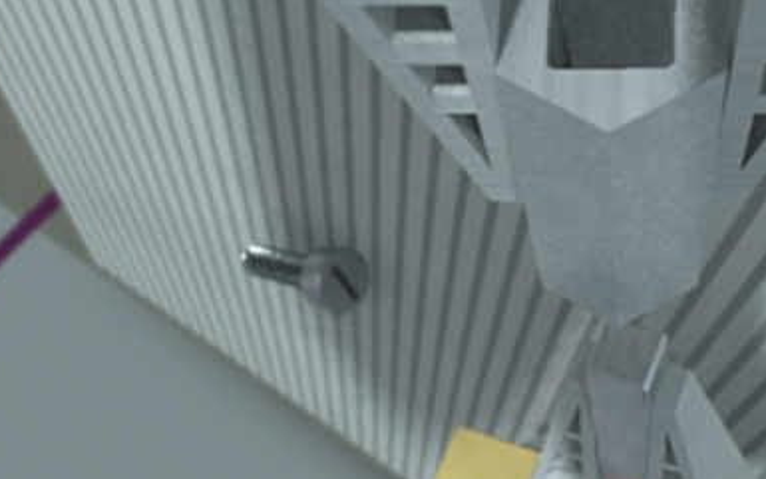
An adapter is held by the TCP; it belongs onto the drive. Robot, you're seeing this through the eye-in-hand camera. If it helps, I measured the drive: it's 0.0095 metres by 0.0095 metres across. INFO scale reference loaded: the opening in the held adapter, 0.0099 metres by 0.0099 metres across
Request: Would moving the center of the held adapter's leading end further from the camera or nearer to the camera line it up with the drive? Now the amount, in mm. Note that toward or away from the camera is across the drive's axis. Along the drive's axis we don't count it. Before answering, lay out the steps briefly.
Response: Leading end at (620, 245), drive at (626, 351)
Gap along the axis ≈ 29.1 mm
Pushed straight on, it lands at (626, 351)
Its miss has a component of 0.3 px nearer to the camera
Scale that way ≈ 6.37 px/mm
Offset = 0.3 / 6.37 = 0.0 mm
So: 0.0 mm
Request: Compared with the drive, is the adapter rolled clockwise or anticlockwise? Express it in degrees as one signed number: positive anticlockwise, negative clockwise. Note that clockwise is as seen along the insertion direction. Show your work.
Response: Across its leading end, its midline runs from (544, 245) to (697, 245)
Matched to the drive, that would run from (548, 223) to (693, 267)
So it's rolled about 18° anticlockwise
So: 18
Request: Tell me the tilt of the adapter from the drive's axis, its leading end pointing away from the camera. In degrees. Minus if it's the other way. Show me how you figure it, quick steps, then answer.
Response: If it were straight, the adapter would be seen about 31° from end-on
It's seen about 25° from end-on
Its tail end leans 31 - 25 = 6° nearer to the camera, so its leading end points further from the camera
So: 6
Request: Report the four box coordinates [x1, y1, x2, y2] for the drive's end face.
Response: [589, 319, 663, 384]
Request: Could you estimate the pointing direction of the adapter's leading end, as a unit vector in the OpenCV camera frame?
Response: [0.08, 0.25, 0.96]
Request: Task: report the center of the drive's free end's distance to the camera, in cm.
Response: 15.1 cm
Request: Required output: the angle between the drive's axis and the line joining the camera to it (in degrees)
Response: 25°
